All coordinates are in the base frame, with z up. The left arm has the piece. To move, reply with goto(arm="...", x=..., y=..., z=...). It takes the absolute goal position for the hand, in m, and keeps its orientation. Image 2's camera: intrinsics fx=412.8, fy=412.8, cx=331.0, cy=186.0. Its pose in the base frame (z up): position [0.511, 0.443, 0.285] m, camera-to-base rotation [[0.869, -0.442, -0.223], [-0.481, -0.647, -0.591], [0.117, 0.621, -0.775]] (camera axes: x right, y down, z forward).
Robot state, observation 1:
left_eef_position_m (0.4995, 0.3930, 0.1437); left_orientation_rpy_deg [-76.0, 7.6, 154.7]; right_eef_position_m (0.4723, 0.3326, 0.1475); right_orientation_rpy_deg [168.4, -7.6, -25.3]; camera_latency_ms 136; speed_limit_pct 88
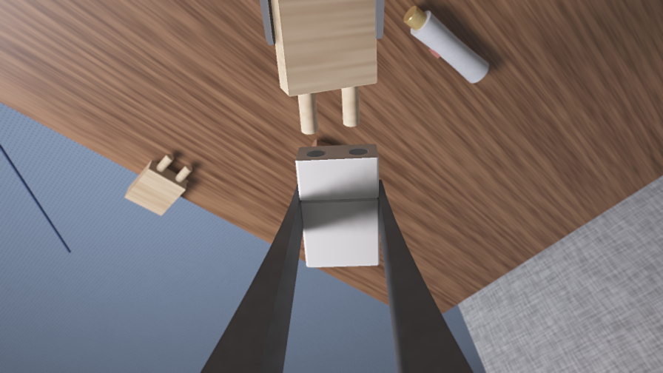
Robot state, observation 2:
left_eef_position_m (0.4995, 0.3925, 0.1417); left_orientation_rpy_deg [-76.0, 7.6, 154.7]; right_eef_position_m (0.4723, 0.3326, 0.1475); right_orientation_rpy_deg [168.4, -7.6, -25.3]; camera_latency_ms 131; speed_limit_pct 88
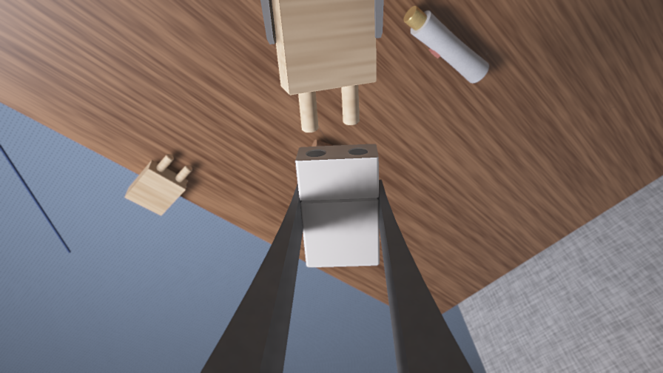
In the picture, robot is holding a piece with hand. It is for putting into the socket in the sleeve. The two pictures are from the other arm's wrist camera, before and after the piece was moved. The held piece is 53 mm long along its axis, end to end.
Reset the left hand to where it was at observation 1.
goto(arm="left", x=0.4995, y=0.3930, z=0.1437)
